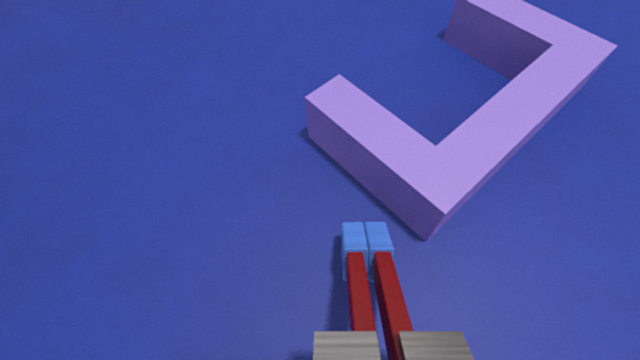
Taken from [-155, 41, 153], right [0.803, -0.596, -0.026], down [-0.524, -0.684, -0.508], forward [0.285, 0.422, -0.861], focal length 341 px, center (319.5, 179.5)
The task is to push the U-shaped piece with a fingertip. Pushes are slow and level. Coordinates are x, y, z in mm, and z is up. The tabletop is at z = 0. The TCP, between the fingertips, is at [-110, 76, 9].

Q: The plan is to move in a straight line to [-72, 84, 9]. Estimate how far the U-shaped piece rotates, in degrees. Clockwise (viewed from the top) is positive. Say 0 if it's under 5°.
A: 0

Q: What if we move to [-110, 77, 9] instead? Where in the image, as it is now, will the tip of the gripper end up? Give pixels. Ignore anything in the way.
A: [362, 237]
